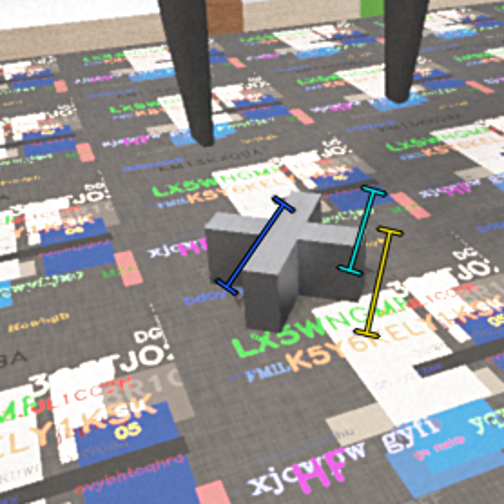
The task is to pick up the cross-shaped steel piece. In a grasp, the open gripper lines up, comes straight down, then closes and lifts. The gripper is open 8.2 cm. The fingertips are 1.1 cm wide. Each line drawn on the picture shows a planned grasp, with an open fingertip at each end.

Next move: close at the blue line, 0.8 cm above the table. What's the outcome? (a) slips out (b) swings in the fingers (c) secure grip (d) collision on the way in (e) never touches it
c
